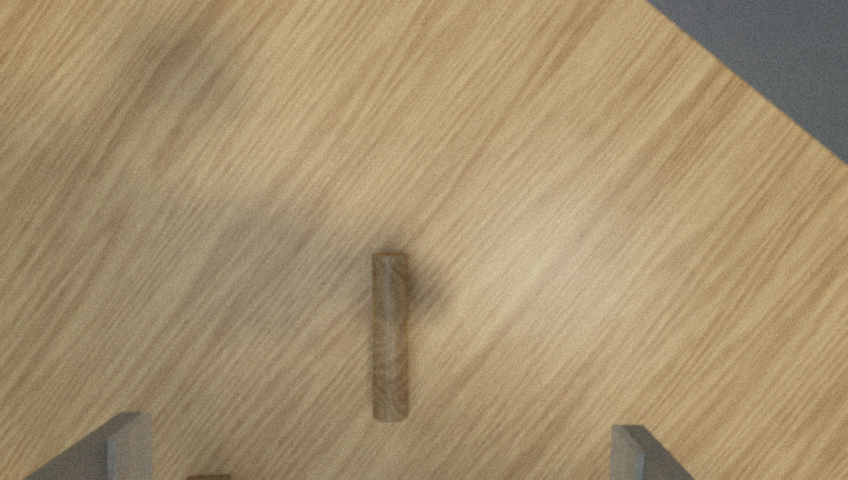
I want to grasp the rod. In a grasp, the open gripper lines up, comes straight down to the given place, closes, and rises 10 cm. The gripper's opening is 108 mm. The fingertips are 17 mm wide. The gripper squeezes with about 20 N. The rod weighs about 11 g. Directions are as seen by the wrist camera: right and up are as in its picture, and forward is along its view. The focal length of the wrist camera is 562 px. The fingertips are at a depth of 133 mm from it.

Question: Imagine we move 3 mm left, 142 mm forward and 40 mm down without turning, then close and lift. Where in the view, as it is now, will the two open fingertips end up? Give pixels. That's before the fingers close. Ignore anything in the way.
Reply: (286, 421) and (506, 427)

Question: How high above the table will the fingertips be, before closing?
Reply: 8 mm

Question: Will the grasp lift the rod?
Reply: Yes

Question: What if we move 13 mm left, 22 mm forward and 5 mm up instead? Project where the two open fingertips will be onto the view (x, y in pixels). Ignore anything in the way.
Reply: (144, 401) and (535, 411)

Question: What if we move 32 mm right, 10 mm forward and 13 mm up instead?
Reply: (297, 380) and (720, 391)

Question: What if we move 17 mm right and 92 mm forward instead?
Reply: (305, 363) and (576, 369)

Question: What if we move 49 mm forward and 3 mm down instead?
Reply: (225, 401) and (559, 410)
